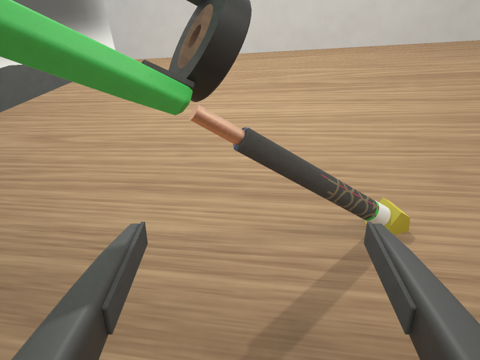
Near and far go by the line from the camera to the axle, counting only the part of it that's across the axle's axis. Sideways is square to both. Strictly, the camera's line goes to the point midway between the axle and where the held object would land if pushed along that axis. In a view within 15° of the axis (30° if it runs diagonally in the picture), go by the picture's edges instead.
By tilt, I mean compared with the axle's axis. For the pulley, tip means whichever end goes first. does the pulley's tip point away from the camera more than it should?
yes

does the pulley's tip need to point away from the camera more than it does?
no

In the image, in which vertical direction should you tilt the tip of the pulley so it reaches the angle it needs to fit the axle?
Down

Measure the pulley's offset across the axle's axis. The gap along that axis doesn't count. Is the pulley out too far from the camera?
No

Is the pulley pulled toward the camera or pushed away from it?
pulled

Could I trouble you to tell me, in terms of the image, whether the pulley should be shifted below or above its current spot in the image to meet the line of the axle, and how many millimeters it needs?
Below, 23.0 mm
